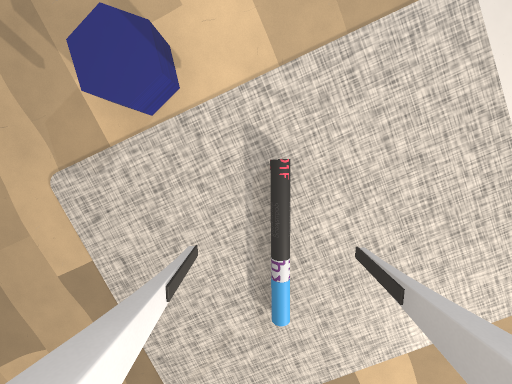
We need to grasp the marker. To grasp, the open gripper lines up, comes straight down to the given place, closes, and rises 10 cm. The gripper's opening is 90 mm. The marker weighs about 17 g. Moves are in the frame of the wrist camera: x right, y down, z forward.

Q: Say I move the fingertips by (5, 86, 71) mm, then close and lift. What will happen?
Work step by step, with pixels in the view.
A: Open fingertips: (224, 326) and (326, 327)
Their height above the table: 8 mm
Way in: clear.
Between the pads: nothing. They close 4 mm to the side of it.
Answer: The fingers miss it, and close on air.

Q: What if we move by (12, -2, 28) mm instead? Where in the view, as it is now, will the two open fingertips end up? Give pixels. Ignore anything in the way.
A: (225, 237) and (355, 238)

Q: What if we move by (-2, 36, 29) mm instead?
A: (205, 290) and (333, 292)

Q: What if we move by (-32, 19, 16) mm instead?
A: (154, 273) and (293, 274)

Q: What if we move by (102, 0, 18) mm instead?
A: (361, 243) and (500, 244)

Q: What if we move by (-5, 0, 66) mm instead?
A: (211, 230) and (315, 231)

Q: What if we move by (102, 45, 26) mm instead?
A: (355, 306) and (487, 307)

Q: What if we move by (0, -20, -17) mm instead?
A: (189, 218) and (369, 219)
